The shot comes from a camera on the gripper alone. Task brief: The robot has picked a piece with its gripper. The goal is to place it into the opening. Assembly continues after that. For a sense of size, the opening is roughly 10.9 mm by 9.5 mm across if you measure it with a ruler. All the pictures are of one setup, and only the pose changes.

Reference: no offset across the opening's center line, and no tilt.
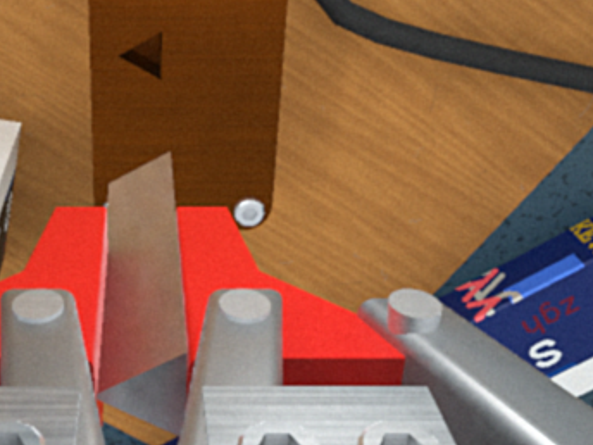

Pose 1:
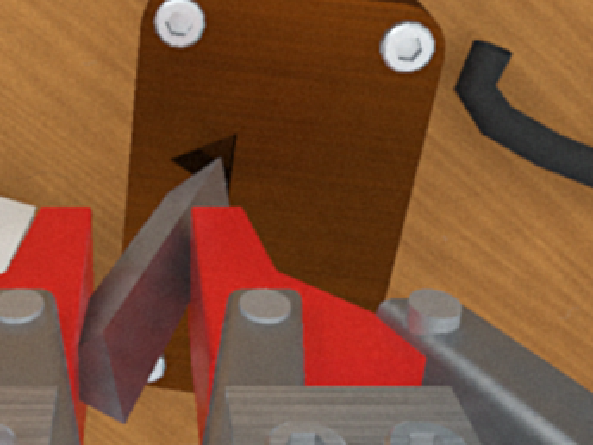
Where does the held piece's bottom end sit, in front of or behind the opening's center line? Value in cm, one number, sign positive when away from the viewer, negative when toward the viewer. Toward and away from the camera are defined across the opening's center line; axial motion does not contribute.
0.16

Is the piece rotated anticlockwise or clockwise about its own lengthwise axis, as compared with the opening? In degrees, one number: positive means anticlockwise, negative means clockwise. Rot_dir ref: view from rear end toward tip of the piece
16

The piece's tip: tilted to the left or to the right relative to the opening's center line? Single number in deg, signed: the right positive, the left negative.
13
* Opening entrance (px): [211, 164]
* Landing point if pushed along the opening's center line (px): [208, 173]
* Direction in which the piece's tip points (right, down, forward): [0.33, -0.34, 0.88]

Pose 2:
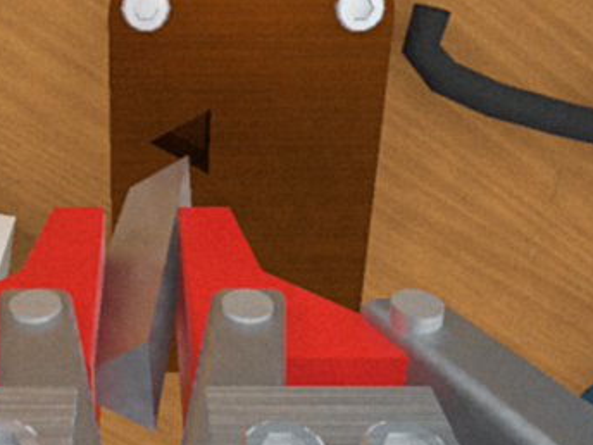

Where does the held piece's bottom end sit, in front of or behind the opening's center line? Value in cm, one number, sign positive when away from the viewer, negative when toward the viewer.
0.26

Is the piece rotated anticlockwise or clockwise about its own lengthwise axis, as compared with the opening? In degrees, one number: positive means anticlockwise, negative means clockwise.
4

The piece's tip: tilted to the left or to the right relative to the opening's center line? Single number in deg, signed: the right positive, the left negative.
8
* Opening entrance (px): [189, 142]
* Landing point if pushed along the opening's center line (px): [167, 160]
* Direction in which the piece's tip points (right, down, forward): [0.14, -0.36, 0.92]
